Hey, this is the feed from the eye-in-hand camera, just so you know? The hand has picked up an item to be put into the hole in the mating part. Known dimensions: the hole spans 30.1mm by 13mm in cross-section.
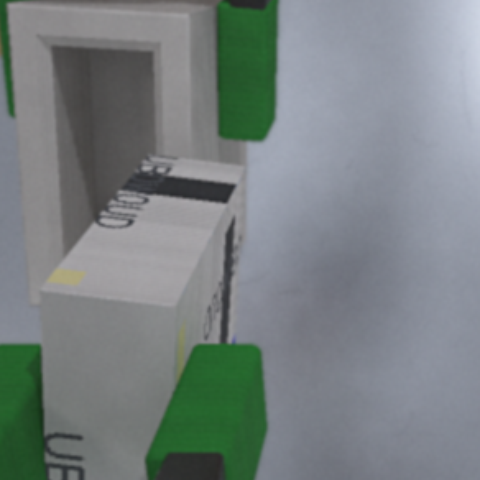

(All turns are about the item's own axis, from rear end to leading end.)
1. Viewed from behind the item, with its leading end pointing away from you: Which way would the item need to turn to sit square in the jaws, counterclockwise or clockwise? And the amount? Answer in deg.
counterclockwise, 8°
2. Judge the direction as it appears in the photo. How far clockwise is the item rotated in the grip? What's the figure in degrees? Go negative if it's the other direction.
+8
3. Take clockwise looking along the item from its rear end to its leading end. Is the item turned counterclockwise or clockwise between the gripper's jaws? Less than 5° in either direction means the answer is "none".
clockwise
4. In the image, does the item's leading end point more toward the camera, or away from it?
away
